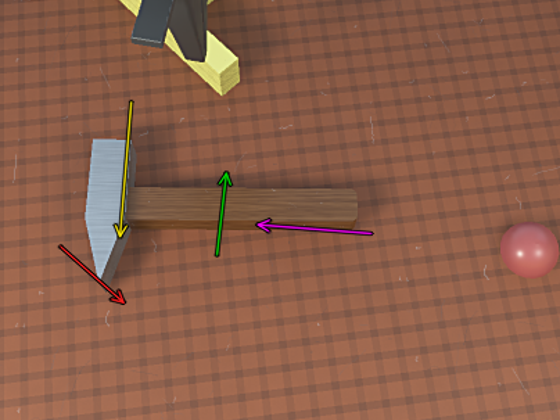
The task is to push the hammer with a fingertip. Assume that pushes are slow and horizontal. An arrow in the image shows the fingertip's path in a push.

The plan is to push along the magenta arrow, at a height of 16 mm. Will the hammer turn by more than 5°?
No.
